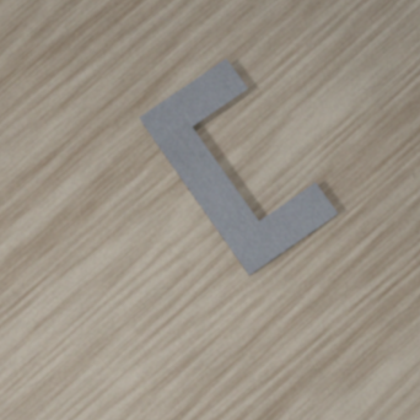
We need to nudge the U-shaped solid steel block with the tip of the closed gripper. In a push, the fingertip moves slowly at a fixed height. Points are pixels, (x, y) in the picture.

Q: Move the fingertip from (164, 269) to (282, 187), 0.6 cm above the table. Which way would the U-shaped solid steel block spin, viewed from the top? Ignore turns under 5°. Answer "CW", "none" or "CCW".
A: CCW
